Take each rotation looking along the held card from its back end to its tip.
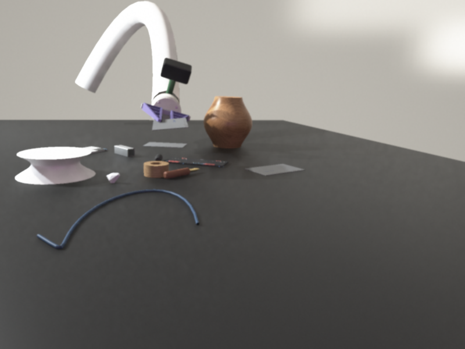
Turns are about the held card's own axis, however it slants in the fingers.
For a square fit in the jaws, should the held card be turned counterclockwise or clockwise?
Counterclockwise
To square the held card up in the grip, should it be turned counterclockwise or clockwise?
Counterclockwise
